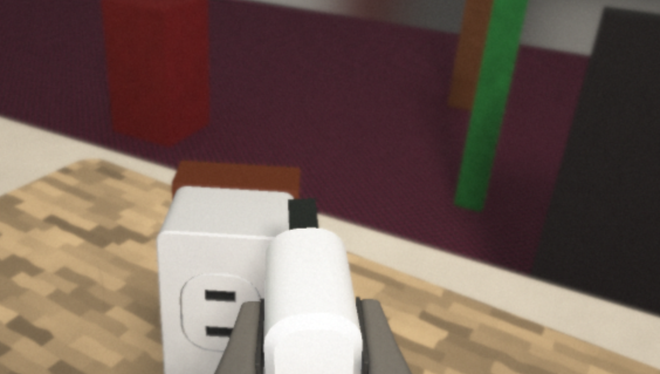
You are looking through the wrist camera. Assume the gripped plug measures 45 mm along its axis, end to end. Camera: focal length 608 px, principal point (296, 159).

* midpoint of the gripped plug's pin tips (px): (302, 223)
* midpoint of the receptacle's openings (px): (220, 314)
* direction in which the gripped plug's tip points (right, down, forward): [-0.04, -0.47, 0.88]

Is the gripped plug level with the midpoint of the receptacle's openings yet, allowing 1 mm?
no
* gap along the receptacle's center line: 10.6 mm
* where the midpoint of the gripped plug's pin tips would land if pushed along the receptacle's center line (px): (303, 200)
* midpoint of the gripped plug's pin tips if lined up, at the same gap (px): (214, 341)

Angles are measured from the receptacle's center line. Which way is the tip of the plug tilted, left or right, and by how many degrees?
Left, 4 degrees

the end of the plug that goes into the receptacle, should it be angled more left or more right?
right

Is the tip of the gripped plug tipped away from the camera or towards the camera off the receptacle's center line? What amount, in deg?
1° towards

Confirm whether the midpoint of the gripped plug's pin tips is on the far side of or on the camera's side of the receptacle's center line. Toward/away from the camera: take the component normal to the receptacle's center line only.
camera's side

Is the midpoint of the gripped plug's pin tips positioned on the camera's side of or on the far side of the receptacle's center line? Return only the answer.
camera's side

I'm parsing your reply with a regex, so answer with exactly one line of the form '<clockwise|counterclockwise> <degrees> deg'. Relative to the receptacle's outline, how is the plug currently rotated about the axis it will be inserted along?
counterclockwise 5 deg

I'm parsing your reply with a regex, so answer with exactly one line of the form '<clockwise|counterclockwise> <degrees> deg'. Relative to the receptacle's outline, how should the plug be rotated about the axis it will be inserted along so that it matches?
clockwise 5 deg
